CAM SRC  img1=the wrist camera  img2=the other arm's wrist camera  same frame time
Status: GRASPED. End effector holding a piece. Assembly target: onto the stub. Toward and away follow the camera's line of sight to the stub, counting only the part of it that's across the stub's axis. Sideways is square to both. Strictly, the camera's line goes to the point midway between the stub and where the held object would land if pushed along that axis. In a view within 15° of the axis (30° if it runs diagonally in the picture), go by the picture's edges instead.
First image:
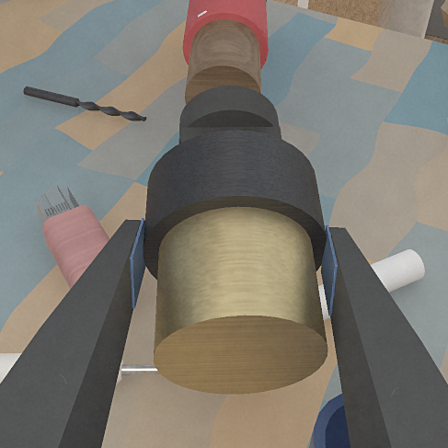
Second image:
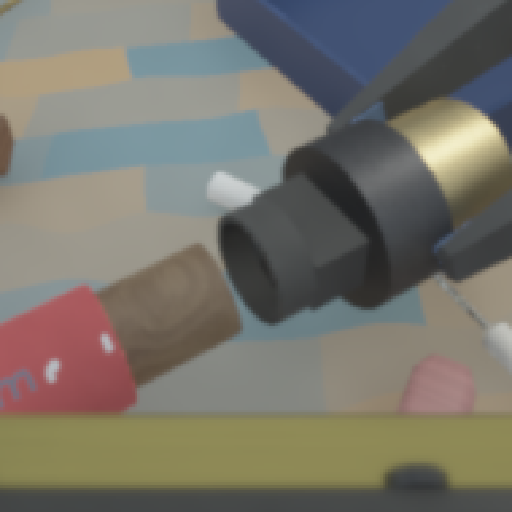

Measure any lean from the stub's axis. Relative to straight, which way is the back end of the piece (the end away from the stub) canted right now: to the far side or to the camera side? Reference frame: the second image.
Far side

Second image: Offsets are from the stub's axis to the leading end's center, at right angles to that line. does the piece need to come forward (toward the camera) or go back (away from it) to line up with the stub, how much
forward, 2.9 mm
